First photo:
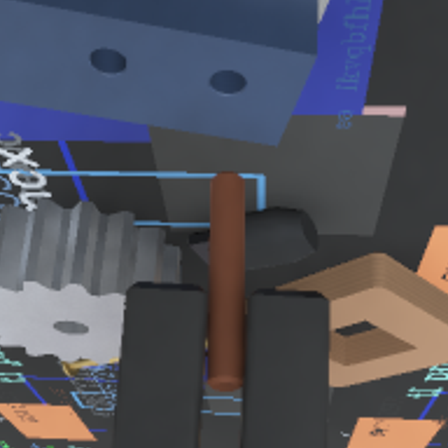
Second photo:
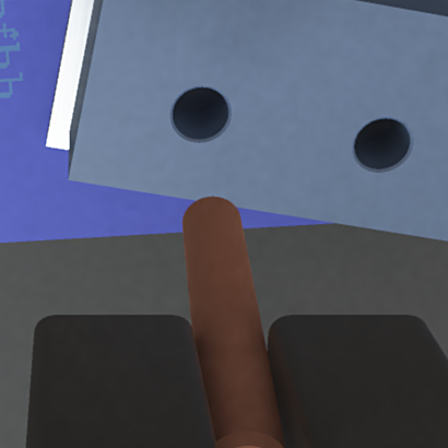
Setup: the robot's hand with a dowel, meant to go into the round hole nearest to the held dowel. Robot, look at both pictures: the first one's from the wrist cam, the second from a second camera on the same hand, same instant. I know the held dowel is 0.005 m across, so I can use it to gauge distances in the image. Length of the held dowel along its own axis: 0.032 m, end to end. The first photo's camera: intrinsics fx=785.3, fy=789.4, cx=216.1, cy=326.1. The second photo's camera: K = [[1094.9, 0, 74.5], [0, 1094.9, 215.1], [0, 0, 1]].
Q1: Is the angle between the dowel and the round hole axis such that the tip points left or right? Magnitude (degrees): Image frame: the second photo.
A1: 2.4 degrees right
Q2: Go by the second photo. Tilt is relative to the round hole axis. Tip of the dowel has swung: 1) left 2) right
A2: 2
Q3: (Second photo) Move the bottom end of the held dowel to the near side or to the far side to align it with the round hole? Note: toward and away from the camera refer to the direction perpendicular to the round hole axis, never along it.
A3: Near side
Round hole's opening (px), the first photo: x=227, y=83
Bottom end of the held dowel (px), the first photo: x=227, y=178
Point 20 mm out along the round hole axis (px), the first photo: x=220, y=193
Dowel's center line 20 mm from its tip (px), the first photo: x=226, y=304
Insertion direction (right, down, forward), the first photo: [0.06, -0.92, 0.38]
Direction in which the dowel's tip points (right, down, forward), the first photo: [0.01, -0.92, 0.39]
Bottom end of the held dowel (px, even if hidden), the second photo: x=211, y=219
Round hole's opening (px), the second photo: x=200, y=114
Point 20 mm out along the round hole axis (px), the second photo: x=225, y=206
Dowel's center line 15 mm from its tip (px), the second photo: x=225, y=316
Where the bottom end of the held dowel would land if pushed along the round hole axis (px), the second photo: x=190, y=132
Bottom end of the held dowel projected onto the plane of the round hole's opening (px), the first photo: x=234, y=75
